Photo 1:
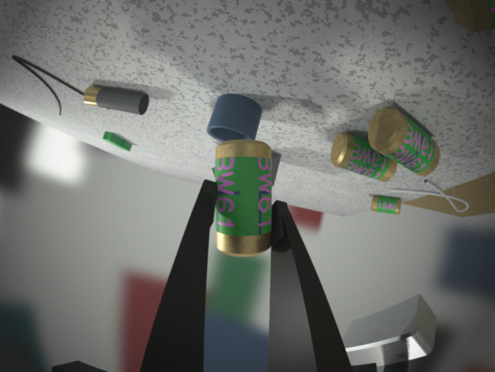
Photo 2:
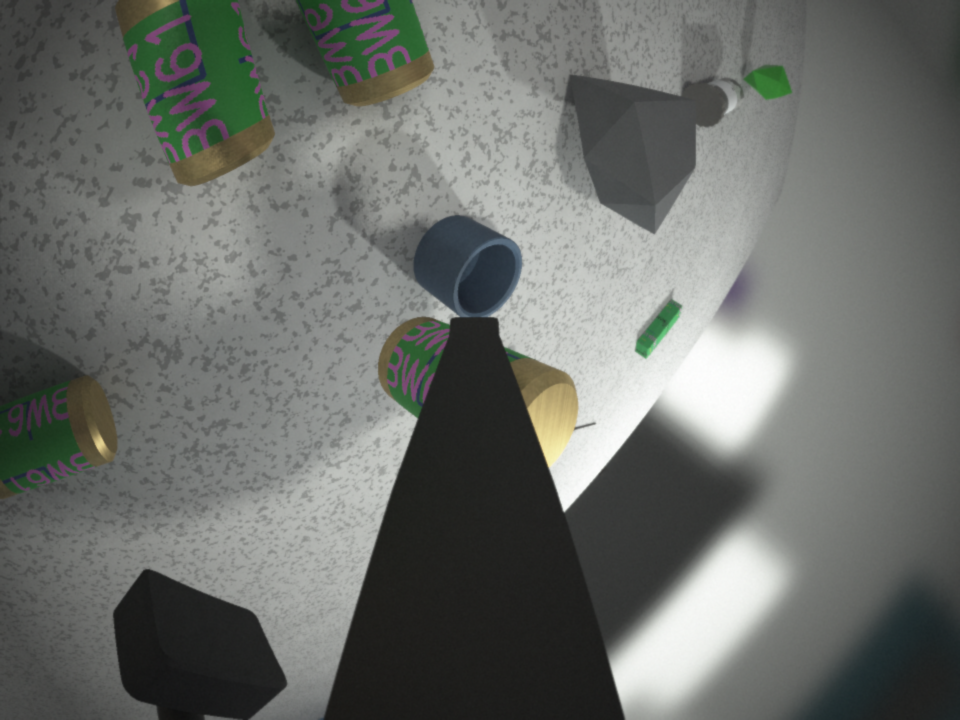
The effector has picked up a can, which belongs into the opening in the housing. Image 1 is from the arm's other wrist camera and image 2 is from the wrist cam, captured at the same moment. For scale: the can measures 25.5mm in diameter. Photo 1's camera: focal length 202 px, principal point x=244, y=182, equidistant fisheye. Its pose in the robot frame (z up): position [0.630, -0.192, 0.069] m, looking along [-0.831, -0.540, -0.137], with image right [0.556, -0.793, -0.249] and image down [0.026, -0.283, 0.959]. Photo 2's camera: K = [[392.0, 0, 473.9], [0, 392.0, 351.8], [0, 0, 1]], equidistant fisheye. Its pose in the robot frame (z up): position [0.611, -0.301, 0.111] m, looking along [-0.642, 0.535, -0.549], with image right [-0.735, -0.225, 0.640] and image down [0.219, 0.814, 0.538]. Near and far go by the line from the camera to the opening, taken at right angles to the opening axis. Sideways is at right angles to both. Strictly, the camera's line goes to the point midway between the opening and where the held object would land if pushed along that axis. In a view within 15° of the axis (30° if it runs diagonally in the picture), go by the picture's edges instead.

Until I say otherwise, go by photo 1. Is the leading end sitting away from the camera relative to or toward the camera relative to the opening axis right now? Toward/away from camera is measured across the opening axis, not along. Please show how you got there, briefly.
Photo 1: leading end at x=243, y=144, opening at x=230, y=137
Photo 2: leading end at x=414, y=358, opening at x=490, y=281
Let g be the gap along the axis, d the offset away from photo 1's camera, and s the offset to the right in photo 1
s ≈ 8.1 mm
In photo 1 it looks 1.4 mm out along the axis: 0.95 g + 0.32 d - 0.01 s = 1.4
In photo 2 it looks 29.9 mm across the axis (down is positive): -0.82 d - 0.57 s = 29.9
Solving: g = 15.7 mm, d = -42.1 mm
Final answer: toward

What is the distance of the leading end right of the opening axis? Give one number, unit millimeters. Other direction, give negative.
8.1

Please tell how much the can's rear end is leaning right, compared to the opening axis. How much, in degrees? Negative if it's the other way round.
15

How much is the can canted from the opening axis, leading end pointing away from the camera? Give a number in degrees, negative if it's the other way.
-6
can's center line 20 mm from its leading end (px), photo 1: x=243, y=188
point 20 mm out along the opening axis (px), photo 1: x=222, y=165
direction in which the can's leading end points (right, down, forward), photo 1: [0.00, -1.00, 0.01]
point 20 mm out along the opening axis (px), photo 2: x=530, y=307
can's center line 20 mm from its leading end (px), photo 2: x=457, y=383
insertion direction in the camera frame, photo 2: [-0.64, -0.54, 0.55]
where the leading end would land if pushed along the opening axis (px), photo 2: x=386, y=330
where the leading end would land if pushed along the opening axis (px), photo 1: x=251, y=114
